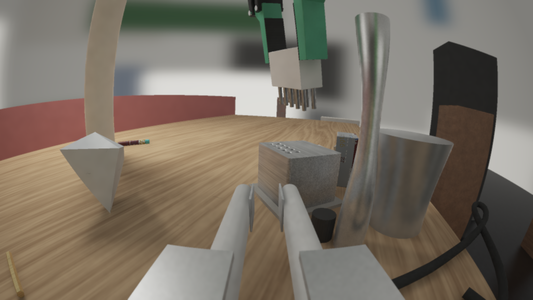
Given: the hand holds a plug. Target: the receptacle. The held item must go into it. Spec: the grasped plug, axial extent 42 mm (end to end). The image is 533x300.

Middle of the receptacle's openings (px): x=282, y=147
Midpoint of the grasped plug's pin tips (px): x=296, y=106
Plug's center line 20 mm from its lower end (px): x=294, y=79
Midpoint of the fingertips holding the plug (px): x=292, y=60
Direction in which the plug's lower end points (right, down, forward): [0.11, 0.91, 0.40]
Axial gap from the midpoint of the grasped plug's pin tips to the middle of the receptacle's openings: 35.8 mm
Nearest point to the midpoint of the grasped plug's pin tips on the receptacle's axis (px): x=285, y=105
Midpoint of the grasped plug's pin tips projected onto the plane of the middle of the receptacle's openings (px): x=293, y=153
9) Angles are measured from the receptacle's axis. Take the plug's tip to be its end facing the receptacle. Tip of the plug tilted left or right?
Right
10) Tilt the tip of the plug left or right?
Left
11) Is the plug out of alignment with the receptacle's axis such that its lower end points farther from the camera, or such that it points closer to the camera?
Farther
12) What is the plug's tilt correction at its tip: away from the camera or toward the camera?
The tip needs 11° toward the camera.
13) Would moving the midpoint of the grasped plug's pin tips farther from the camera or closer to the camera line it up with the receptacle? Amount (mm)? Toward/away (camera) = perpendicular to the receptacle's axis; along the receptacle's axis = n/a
Unclear from this view: probably between 13.0 mm farther and 30.0 mm farther. A closer look or another angle would help.
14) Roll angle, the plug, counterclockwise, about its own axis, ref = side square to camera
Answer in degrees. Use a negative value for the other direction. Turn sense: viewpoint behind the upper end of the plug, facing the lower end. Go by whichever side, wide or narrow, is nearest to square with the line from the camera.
32
